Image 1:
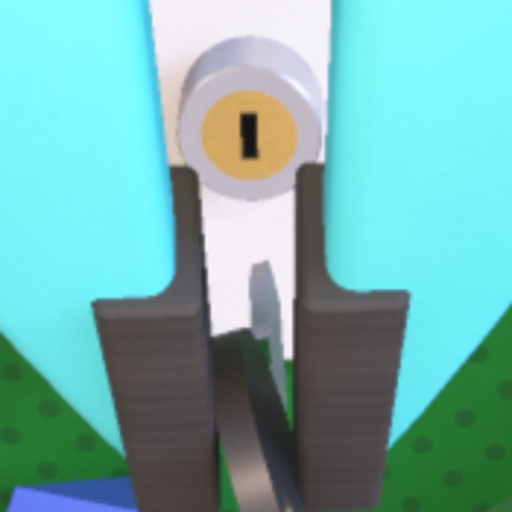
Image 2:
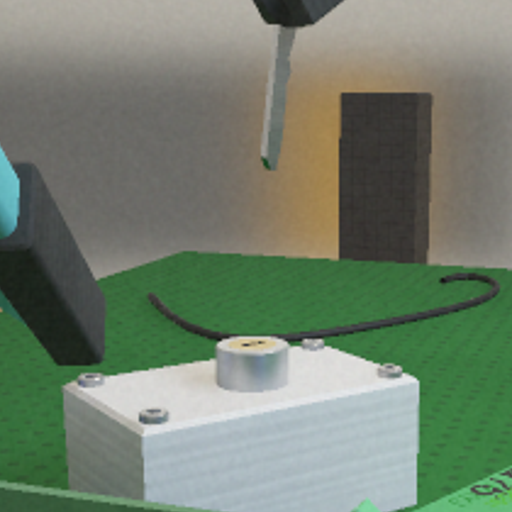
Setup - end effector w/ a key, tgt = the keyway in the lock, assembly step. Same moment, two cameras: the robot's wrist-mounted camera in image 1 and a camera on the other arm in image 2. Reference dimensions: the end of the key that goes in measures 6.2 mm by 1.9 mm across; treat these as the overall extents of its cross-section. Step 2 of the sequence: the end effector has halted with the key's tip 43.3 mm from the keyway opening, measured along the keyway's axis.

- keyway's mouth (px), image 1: [249, 136]
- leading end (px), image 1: [262, 269]
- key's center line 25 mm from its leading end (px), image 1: [266, 371]
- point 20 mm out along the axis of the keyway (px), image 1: [243, 207]
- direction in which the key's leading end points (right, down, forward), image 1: [-0.06, -0.50, 0.86]
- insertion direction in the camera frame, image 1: [-0.01, -0.59, 0.81]
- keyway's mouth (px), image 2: [252, 344]
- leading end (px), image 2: [270, 170]
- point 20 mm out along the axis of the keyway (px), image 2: [250, 265]
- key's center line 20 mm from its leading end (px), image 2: [279, 84]
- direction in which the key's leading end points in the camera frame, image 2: [-0.12, 0.96, 0.23]
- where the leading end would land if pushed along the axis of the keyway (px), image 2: [273, 344]
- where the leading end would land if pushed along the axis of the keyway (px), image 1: [272, 104]
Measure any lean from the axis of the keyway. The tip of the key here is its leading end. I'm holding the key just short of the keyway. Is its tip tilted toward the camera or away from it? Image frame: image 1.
Away from the camera.
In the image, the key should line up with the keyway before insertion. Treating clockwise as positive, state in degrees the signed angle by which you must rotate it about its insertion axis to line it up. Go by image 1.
+16°
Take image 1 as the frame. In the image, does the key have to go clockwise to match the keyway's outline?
Yes.
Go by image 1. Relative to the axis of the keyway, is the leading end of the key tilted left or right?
left
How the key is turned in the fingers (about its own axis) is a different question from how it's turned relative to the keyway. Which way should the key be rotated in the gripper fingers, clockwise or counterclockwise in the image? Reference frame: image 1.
Clockwise
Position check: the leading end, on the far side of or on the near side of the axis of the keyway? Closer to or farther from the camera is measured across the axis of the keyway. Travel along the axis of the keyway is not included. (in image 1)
near side
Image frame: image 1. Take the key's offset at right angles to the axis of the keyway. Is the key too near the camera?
Yes
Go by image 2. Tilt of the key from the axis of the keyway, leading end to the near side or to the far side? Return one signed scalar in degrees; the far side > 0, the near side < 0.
-1
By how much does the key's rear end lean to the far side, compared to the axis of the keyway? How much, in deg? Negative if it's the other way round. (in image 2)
1
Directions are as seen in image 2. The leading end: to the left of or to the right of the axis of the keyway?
right
